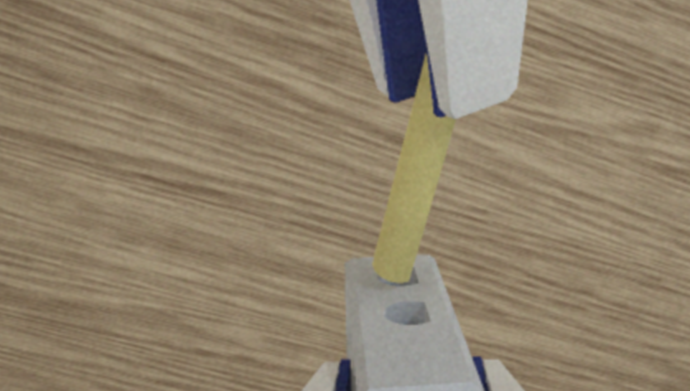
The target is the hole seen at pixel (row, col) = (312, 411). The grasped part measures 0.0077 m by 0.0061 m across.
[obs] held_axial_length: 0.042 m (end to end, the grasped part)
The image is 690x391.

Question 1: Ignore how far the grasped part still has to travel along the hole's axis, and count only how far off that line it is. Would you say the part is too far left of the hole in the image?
Yes
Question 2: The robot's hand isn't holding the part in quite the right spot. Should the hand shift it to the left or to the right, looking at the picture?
It should shift it to the right.
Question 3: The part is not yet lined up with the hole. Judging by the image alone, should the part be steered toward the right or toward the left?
Toward the right
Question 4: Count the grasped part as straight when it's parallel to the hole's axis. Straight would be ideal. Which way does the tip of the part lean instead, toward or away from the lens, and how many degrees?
Away from the lens, 18°
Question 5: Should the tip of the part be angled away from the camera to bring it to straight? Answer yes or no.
no
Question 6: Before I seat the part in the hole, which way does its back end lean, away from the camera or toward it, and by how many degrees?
Toward the camera, by 18 degrees.
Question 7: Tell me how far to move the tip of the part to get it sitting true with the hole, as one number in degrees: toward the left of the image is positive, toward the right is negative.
-13°
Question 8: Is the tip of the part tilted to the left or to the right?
The tip is tilted to the left.
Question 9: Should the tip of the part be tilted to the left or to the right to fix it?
The tip should be tilted to the right.
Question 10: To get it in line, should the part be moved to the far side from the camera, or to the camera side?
To the camera side, 9.8 mm.
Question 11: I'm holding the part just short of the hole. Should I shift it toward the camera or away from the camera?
I should shift it toward the camera.
